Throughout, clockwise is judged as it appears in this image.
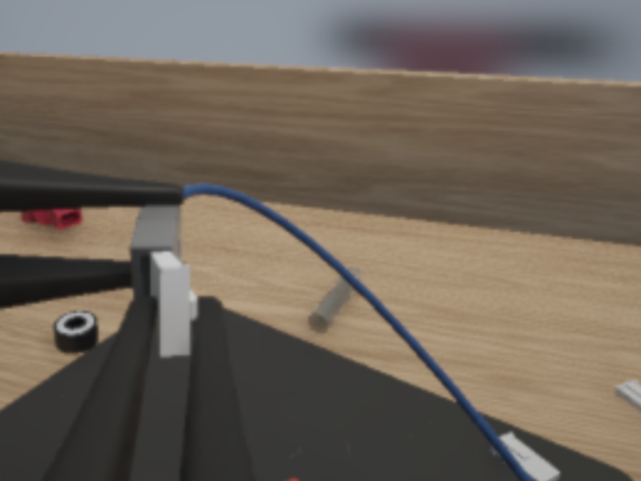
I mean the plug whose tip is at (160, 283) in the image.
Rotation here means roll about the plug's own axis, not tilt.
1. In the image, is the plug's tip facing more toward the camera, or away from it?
away
